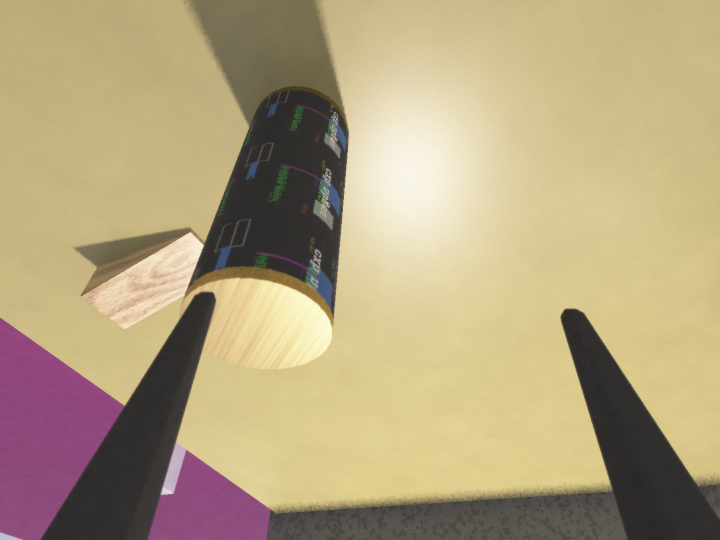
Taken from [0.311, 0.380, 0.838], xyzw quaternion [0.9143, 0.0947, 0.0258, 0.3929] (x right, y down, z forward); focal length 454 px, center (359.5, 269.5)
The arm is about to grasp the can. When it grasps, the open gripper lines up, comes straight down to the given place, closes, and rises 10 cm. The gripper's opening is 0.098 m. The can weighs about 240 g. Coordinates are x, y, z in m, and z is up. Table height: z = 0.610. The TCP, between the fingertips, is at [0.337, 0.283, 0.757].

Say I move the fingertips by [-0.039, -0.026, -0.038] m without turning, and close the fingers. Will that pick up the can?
Yes.

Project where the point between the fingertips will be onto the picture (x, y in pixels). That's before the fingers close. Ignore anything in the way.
[269, 254]

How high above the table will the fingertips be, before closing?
0.109 m

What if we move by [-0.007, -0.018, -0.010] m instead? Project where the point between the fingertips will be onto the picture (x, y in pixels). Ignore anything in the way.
[355, 311]

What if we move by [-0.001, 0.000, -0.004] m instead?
[384, 292]

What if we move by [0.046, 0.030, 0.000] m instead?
[597, 256]

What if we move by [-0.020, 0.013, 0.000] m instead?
[323, 261]

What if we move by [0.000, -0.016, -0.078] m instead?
[377, 185]

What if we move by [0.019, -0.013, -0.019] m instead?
[434, 292]

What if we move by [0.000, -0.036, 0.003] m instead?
[363, 377]

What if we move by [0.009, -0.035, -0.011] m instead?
[390, 346]
